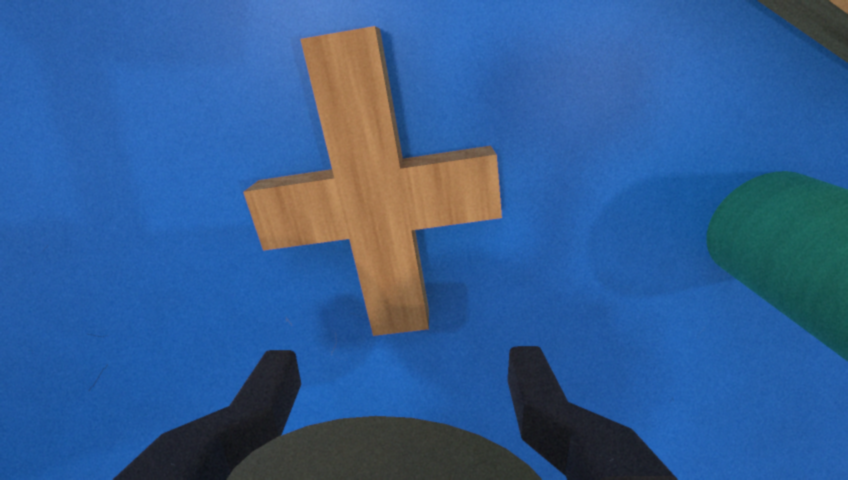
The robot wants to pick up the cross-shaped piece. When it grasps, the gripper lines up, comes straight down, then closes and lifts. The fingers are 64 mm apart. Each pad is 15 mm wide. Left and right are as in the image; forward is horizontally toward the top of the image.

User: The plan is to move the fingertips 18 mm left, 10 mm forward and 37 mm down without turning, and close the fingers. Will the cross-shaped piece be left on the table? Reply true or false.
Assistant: false

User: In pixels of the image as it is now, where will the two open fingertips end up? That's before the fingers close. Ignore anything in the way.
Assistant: (275, 280) and (445, 277)
